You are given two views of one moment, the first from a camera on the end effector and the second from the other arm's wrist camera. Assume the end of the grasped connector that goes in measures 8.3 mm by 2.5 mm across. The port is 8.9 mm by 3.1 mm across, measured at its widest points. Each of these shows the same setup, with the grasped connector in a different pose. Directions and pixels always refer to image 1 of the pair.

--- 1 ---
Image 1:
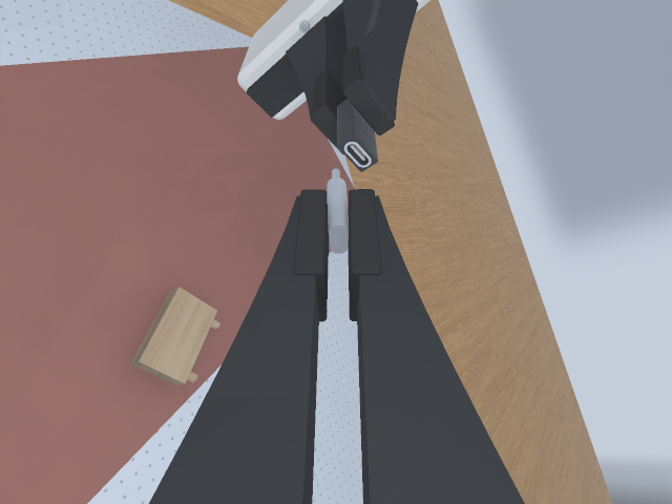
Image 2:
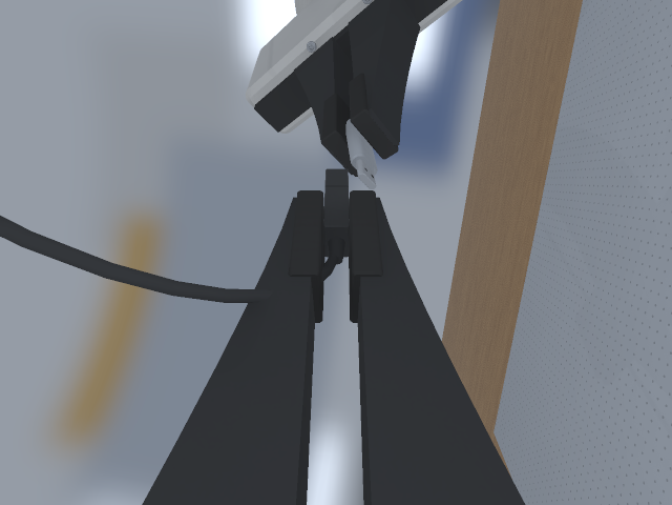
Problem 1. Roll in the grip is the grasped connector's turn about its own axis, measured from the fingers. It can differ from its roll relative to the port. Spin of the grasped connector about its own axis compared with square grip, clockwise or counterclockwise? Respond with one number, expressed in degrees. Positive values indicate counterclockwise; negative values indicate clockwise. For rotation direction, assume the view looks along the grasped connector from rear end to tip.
+1

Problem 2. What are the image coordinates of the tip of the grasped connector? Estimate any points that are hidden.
(336, 179)

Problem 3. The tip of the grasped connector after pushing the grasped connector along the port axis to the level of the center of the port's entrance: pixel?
(336, 173)

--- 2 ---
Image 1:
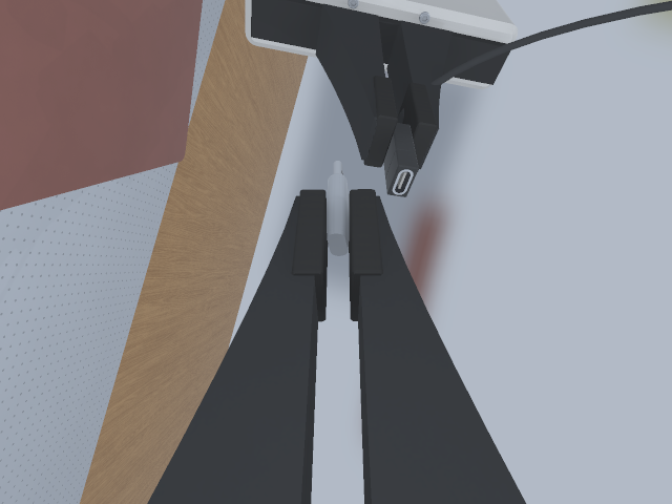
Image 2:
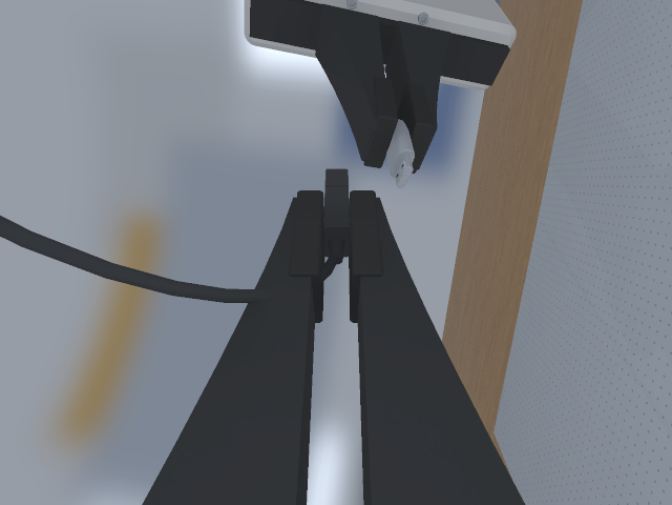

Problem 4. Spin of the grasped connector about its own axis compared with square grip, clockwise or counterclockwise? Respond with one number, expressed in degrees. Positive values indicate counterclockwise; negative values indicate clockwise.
+8

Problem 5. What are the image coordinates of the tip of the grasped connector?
(339, 170)

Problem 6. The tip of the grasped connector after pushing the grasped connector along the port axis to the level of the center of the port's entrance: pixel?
(339, 168)

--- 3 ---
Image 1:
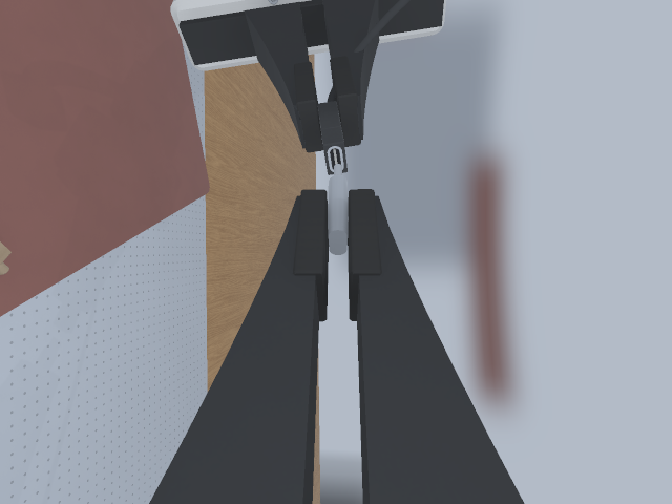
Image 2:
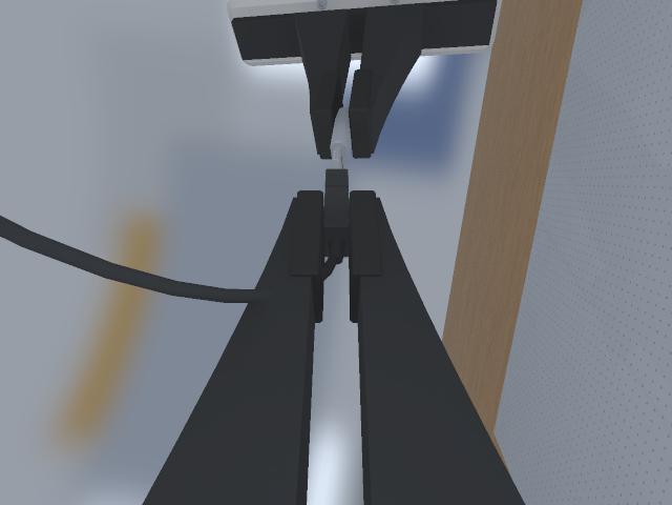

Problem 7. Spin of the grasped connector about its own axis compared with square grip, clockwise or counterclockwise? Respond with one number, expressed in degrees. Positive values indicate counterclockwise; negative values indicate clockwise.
0

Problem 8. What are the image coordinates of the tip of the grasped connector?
(338, 174)

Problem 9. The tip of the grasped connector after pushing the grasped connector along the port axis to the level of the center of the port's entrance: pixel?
(335, 159)

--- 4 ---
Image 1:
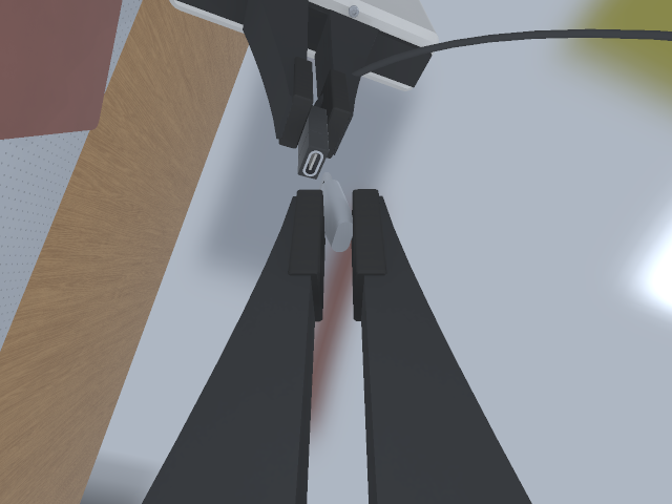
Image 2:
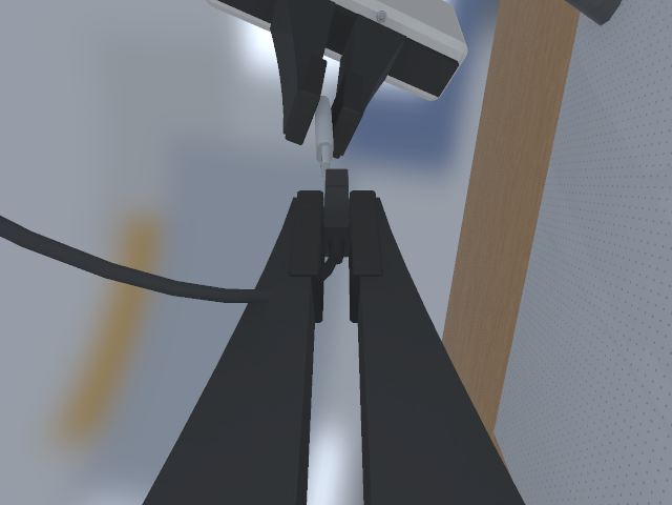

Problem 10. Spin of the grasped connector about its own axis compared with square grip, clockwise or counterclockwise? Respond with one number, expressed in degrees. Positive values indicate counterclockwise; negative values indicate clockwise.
-16

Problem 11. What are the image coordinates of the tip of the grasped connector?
(324, 183)

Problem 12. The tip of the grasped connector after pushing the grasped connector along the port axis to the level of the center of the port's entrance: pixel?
(323, 167)
